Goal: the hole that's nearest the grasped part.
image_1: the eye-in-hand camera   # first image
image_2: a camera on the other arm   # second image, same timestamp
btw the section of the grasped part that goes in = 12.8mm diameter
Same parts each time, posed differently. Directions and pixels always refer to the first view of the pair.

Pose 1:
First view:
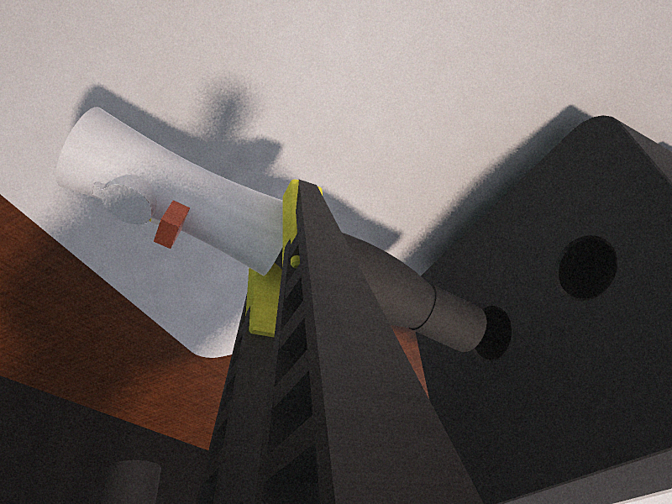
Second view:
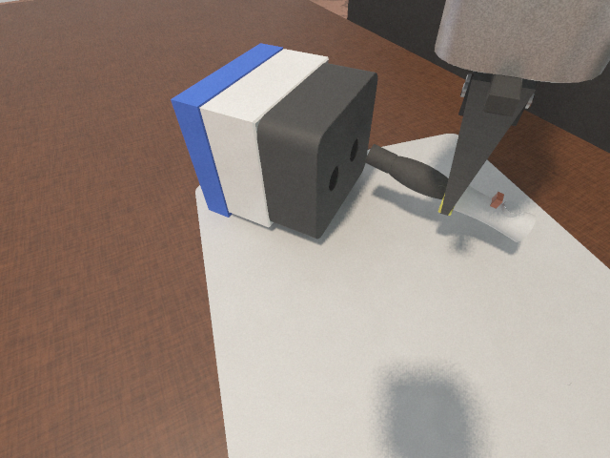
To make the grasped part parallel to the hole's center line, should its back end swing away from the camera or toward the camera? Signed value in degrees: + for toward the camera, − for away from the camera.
7
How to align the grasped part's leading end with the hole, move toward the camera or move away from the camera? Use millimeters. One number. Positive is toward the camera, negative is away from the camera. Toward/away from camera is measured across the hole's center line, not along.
-4.5
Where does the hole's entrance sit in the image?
[489, 333]
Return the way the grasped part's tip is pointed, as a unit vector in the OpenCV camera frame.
[0.87, 0.42, 0.26]

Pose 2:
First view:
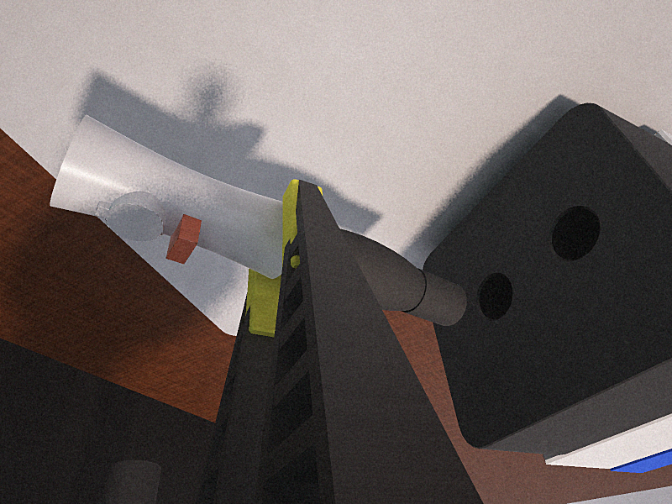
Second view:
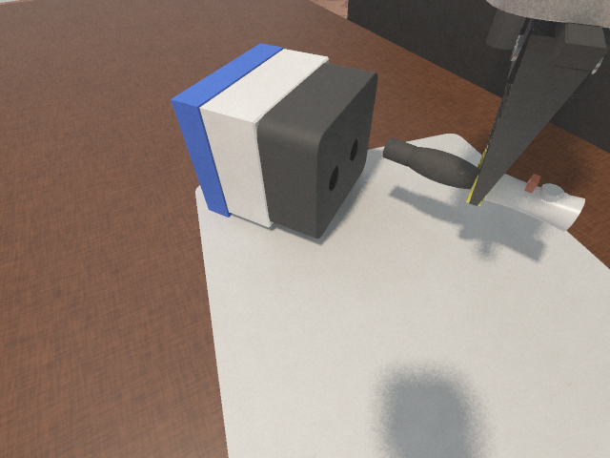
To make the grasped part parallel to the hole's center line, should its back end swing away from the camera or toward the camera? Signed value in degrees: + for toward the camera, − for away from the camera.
-6
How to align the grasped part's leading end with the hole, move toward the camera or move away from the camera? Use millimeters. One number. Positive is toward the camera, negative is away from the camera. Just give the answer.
-6.4
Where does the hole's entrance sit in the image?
[493, 296]
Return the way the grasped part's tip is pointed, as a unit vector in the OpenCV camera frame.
[0.82, 0.32, 0.47]
